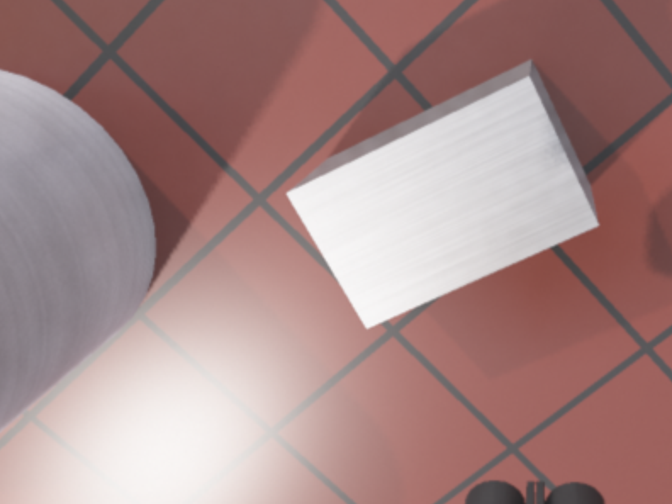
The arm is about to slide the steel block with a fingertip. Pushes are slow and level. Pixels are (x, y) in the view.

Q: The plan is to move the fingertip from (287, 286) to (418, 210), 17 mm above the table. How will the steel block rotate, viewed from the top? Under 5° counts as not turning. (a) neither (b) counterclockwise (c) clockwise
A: a
